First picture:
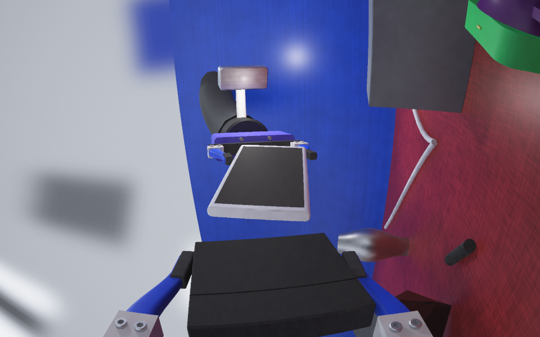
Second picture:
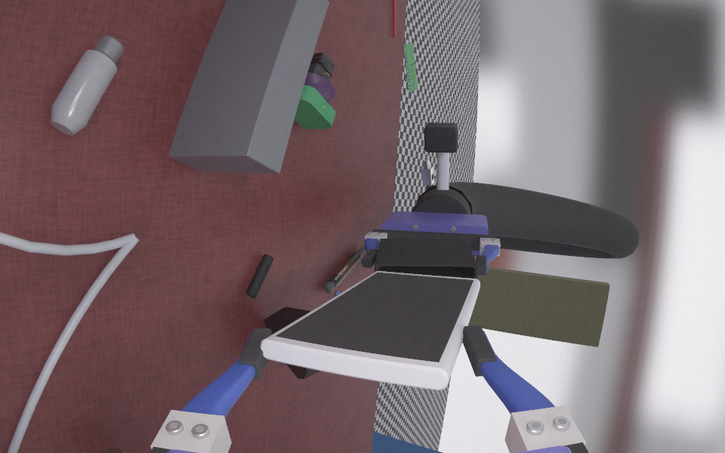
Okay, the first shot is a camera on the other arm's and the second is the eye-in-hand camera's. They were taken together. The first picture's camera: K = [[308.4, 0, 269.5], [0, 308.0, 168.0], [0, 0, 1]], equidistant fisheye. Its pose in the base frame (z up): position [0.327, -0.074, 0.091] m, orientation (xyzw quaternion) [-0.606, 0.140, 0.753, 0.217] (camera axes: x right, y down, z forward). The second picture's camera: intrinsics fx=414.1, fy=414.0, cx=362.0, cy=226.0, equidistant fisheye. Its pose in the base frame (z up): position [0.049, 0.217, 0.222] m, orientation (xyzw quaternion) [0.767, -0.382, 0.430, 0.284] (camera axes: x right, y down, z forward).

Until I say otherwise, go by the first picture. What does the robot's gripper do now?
Tilt the held handset's back end 16° to the left and 4° away from the viewer, pivoting on its tip. Move the held handset 3.6 mm to the left and 5.6 mm away from the viewer. Then guide it straight in.

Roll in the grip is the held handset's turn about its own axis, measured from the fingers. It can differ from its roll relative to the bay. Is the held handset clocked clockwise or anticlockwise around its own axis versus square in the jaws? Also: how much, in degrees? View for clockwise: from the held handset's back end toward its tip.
clockwise, 2°
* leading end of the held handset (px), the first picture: (257, 214)
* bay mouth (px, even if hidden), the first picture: (261, 248)
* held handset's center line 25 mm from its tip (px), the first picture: (261, 196)
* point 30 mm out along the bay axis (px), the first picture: (255, 225)
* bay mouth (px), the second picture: (426, 272)
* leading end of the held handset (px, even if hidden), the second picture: (426, 280)
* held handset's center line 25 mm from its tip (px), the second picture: (417, 290)
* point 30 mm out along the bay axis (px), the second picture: (428, 289)
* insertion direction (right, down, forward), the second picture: [0.10, -0.23, 0.97]
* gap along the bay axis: 32.2 mm
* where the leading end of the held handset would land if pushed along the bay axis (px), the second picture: (423, 264)
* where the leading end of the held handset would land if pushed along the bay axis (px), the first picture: (265, 237)
